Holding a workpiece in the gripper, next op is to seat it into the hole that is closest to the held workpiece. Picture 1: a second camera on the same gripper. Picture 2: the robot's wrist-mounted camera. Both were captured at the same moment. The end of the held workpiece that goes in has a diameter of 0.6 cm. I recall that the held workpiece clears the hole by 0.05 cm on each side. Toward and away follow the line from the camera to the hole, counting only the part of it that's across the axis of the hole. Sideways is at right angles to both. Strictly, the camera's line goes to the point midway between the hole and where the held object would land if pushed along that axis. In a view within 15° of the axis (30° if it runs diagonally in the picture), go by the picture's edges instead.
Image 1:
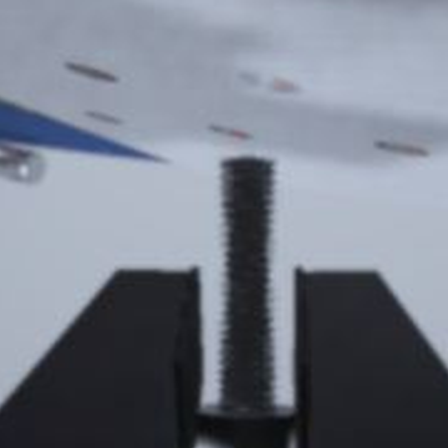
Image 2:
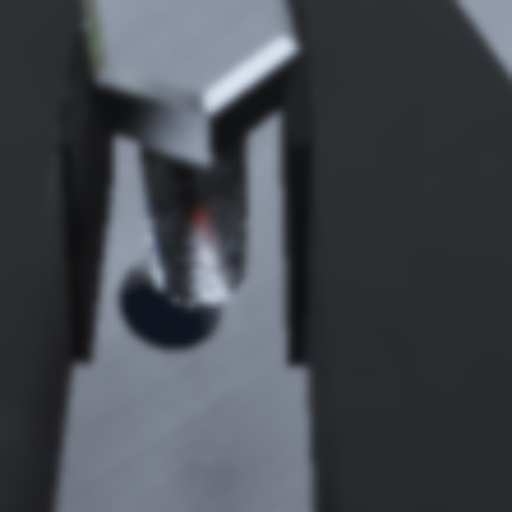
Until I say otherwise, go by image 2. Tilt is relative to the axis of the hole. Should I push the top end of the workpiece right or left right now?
Right
